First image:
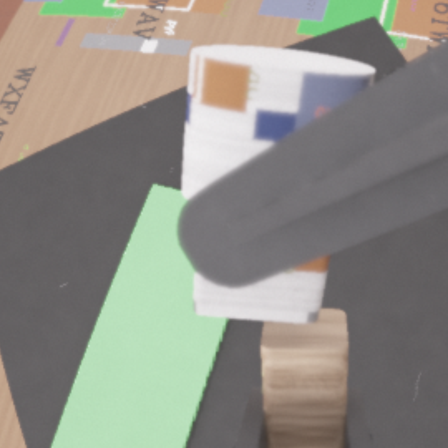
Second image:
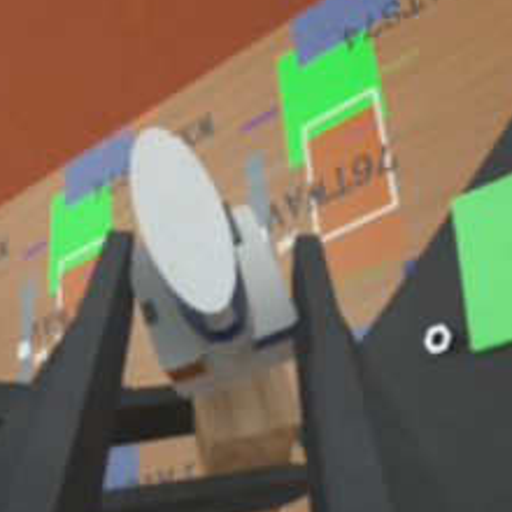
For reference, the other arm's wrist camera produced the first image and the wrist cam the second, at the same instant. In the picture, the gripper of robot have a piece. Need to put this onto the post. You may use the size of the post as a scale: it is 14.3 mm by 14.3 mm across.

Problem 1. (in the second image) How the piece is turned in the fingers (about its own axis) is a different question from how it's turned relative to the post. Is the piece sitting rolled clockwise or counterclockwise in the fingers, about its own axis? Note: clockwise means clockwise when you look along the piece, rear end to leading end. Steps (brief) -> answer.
Across its leading end, its midline runs from (162, 345) to (281, 300)
Square in the fingers, that would run from (159, 324) to (286, 321)
So it's rolled about 21° counterclockwise
Answer: Counterclockwise
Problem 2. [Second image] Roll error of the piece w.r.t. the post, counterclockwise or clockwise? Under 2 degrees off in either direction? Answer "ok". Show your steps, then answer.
Across its leading end, its midline runs from (162, 345) to (281, 300)
Matched to the post, that would run from (160, 341) to (283, 304)
So it's rolled about 5° counterclockwise
Answer: Counterclockwise
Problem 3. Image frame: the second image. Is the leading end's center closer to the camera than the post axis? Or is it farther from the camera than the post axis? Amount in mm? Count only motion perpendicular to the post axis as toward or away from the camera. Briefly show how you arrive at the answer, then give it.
The second image: leading end at (222, 323), post at (244, 392)
The first image: leading end at (255, 283), post at (304, 328)
Let g be the gap along the axis, d the offset away from the second image's camera, and s the offset to the right in the second image
s ≈ -3.7 mm
In the second image it looks 10.3 mm out along the axis: 0.43 g + 0.9 d + 0.03 s = 10.3
In the first image it looks 7.2 mm out along the axis: 0.88 g + 0.14 d + 0.46 s = 7.2
Solving: g = 9.0 mm, d = 7.3 mm
Answer: Farther, 7.3 mm
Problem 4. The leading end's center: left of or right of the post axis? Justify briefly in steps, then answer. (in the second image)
Leading end at (222, 323), post at (244, 392)
Gap along the axis ≈ 9.1 mm
Pushed straight on, it lands at (221, 351)
Its miss has a component of 24.1 px left
Scale that way ≈ 6.42 px/mm
Offset = 24.1 / 6.42 = 3.8 mm
Answer: Left
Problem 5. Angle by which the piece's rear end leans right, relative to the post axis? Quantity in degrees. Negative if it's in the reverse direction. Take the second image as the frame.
-7
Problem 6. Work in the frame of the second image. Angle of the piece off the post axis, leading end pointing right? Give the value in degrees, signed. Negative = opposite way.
+7
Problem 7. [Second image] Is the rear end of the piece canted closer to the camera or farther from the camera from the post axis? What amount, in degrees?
Closer, 11 degrees
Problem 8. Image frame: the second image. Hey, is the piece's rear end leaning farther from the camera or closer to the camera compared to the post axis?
Closer
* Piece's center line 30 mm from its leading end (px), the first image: (277, 109)
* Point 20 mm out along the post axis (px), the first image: (304, 216)
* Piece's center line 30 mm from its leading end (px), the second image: (190, 242)
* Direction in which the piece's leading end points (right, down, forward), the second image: [0.12, 0.55, 0.83]
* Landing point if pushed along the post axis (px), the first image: (257, 332)
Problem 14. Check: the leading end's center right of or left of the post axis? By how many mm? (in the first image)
Left, 8.0 mm
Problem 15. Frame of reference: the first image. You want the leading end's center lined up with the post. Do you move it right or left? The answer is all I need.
Right
